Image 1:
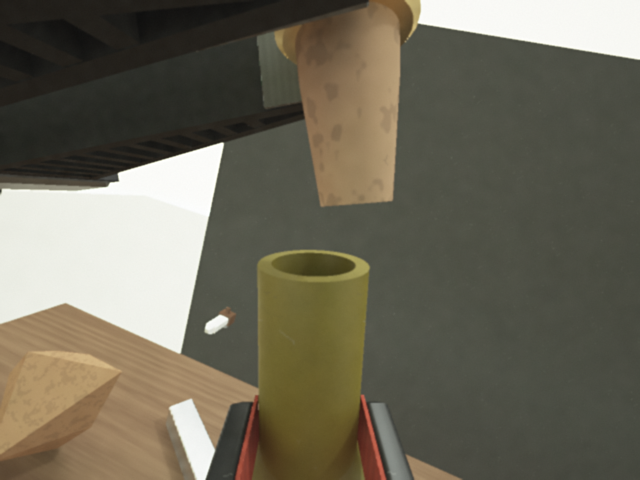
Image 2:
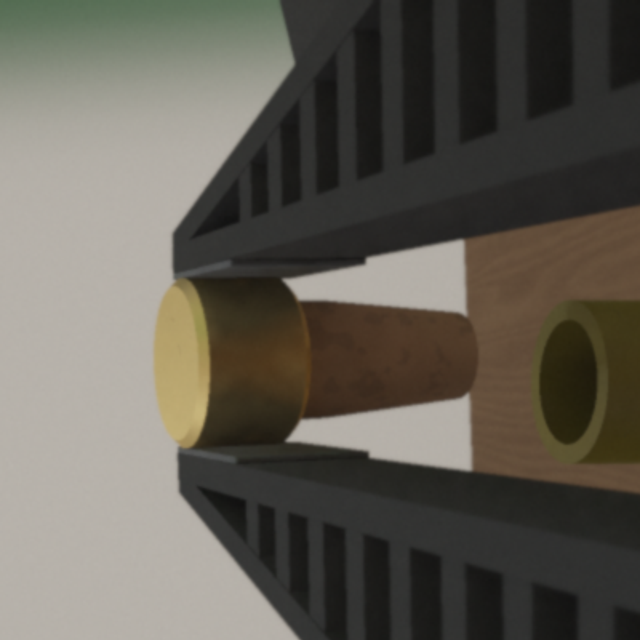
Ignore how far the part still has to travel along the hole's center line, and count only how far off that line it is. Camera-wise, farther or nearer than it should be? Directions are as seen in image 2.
Farther
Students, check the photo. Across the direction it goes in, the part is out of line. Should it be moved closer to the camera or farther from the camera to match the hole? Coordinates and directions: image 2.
Closer
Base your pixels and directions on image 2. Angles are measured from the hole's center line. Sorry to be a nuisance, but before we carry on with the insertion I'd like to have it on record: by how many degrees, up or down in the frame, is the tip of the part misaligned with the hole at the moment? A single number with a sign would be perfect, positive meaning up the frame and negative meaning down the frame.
+2°
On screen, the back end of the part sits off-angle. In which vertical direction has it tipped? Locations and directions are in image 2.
Down
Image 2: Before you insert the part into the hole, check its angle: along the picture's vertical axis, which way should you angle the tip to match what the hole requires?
Down
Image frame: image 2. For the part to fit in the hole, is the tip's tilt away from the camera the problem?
Yes
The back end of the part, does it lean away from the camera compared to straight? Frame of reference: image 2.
No
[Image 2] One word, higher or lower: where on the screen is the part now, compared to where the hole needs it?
higher
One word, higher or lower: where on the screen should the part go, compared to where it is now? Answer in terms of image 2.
lower
